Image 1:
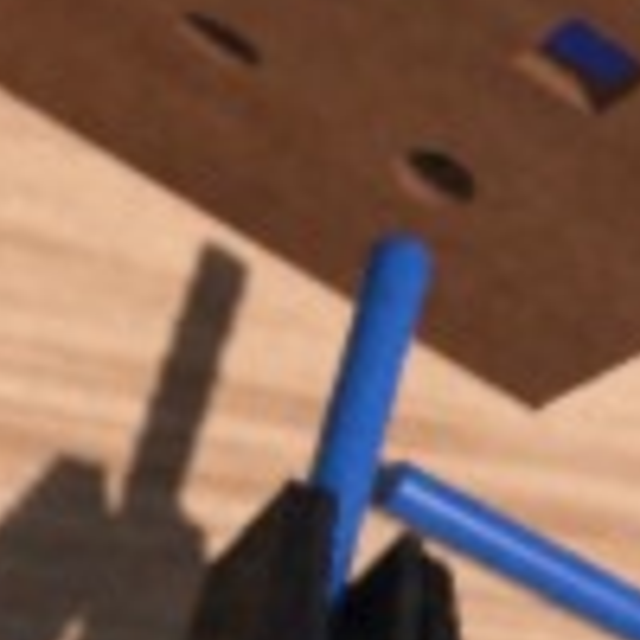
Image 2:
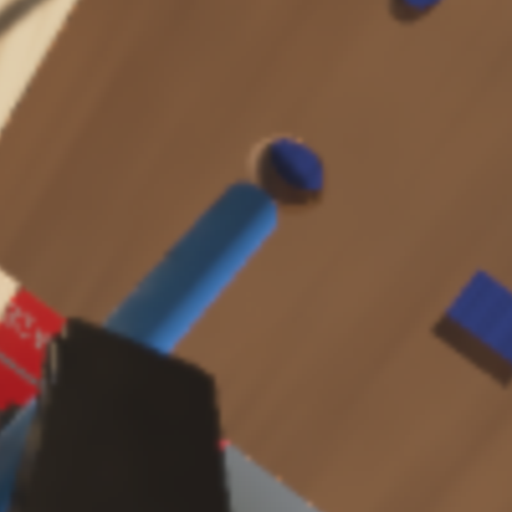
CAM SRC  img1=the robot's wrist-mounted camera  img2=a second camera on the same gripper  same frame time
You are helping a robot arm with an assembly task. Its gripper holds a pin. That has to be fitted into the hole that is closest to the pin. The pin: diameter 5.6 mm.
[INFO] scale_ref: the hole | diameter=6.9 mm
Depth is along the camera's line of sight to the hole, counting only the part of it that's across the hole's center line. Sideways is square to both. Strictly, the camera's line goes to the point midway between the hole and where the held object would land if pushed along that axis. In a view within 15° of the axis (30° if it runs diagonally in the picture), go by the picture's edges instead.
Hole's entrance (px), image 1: (434, 178)
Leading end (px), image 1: (402, 252)
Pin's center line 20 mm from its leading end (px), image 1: (350, 442)
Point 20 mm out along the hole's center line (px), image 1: (372, 352)
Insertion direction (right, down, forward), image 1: [0.23, -0.81, 0.54]
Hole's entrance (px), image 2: (287, 175)
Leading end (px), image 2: (250, 208)
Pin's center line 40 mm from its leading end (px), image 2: (31, 455)
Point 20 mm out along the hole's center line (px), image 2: (202, 268)
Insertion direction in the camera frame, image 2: [0.33, -0.39, 0.86]
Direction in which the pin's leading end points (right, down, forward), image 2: [0.37, -0.44, 0.82]
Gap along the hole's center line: 9 mm
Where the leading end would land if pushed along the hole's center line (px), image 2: (285, 169)
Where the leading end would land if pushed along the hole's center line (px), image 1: (428, 178)

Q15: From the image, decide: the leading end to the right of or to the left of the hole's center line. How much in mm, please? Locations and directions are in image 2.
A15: 0 mm

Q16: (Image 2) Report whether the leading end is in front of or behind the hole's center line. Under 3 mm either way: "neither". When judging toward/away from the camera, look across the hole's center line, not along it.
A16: neither

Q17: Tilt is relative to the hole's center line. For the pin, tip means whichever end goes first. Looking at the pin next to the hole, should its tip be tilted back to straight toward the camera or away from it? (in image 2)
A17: Its tip should be tilted back away from the camera.

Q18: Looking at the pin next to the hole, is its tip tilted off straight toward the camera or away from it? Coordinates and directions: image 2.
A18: Its tip is tilted off toward the camera.
